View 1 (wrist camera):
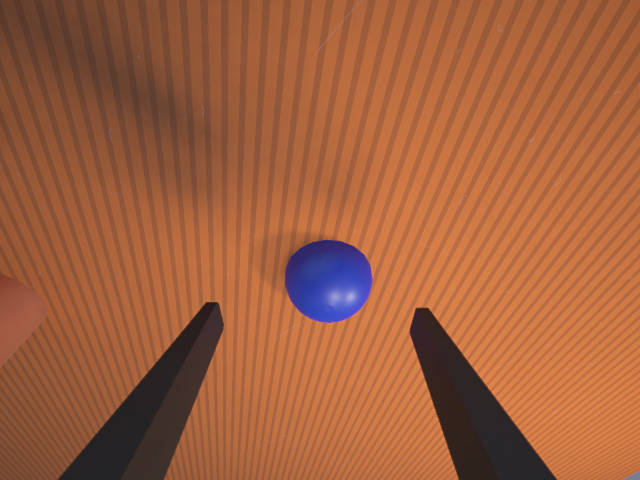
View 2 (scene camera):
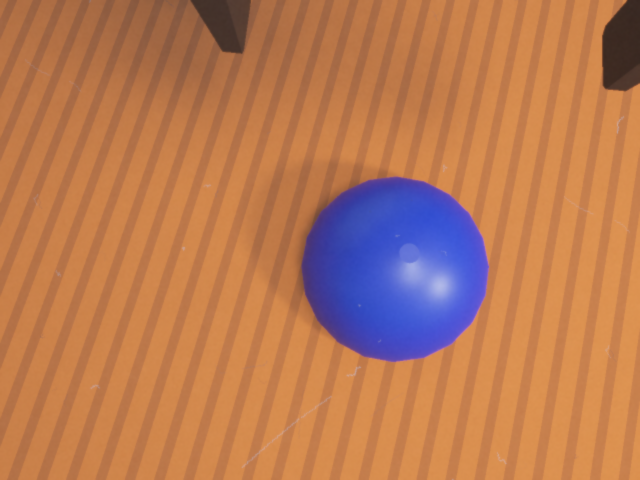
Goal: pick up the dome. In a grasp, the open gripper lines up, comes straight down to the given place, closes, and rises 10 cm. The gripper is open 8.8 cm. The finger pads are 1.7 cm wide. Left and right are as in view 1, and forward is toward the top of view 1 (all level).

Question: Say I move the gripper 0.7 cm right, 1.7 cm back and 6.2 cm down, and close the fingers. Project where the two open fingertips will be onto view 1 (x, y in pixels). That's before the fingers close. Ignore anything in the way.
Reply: (267, 265) and (391, 268)

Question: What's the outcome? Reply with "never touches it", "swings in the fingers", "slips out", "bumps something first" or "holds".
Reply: slips out

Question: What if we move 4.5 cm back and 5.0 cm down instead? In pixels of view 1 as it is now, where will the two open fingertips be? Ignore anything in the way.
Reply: (257, 307) and (380, 310)

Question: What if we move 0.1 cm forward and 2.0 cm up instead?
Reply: (203, 349) and (428, 355)

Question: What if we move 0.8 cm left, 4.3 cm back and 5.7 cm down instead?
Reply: (248, 298) and (367, 301)

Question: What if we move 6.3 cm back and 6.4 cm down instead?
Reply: (264, 311) and (374, 313)

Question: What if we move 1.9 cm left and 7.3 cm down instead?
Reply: (230, 236) and (354, 240)

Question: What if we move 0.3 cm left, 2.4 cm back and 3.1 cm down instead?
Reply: (241, 304) and (385, 307)

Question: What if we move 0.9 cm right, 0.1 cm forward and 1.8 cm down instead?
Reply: (251, 286) and (420, 291)
